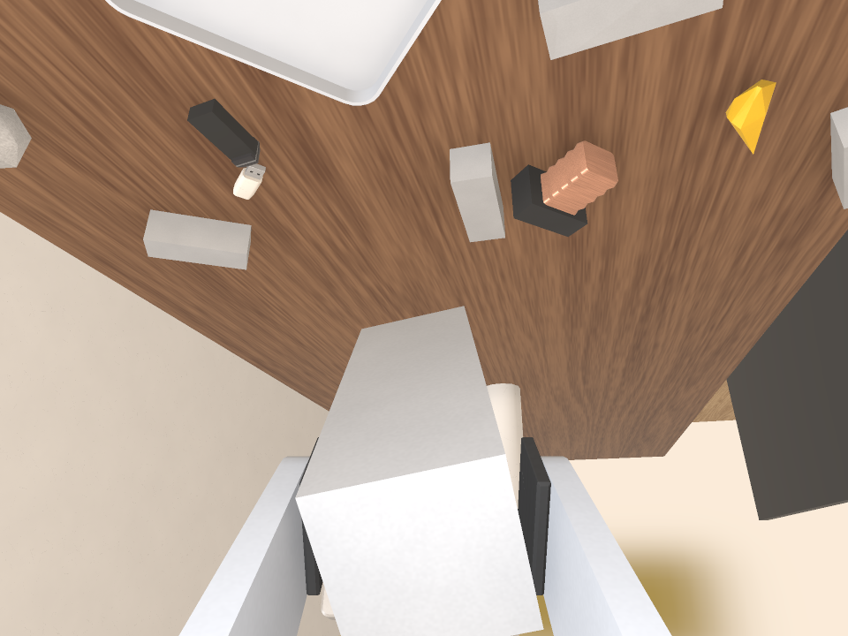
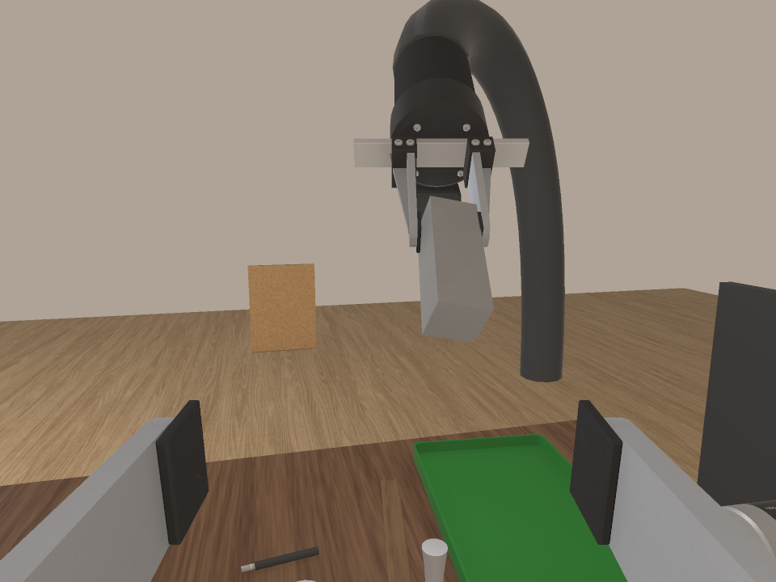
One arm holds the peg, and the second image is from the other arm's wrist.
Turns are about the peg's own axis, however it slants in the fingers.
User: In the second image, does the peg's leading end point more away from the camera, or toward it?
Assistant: toward
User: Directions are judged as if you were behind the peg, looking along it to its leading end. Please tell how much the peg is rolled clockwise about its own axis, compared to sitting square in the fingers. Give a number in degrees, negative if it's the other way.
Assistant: -13
